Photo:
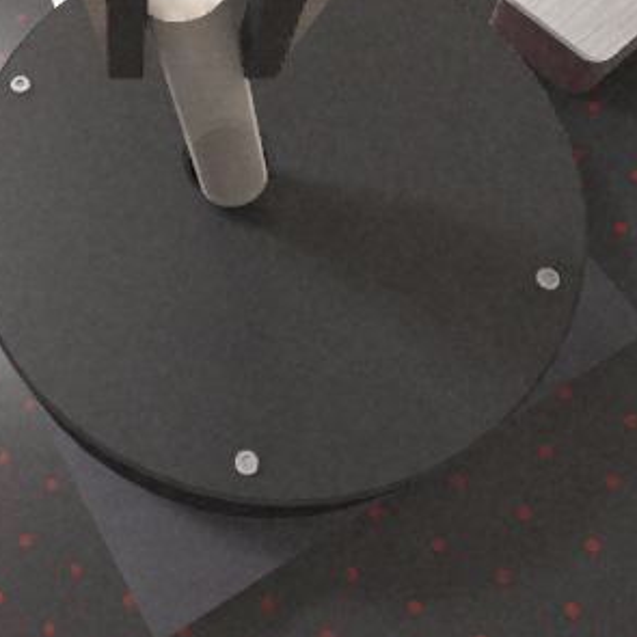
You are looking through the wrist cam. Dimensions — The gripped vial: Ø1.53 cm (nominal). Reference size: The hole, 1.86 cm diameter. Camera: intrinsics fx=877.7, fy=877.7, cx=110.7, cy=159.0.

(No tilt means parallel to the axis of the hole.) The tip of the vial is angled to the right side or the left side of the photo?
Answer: It is angled to the right side.

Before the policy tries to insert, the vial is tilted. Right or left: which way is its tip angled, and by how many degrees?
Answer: Right, 12 degrees

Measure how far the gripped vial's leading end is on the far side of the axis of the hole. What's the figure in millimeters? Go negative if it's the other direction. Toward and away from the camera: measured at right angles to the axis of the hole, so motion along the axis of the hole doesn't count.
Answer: -8

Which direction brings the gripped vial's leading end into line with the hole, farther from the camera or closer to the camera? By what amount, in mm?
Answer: farther, 8 mm

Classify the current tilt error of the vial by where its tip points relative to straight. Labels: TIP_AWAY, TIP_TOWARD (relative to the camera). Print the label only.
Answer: TIP_TOWARD
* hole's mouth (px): (228, 158)
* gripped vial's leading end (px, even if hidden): (233, 179)
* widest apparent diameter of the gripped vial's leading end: 61 px
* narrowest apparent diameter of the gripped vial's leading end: 50 px
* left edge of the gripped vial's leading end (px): (204, 179)
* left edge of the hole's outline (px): (189, 152)
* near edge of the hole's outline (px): (223, 193)
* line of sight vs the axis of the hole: 26°
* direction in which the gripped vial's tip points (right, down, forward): [0.25, 0.54, 0.80]
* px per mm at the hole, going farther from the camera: 3.8
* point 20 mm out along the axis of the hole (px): (233, 117)
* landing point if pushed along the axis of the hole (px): (232, 188)
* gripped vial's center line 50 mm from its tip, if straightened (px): (250, 63)
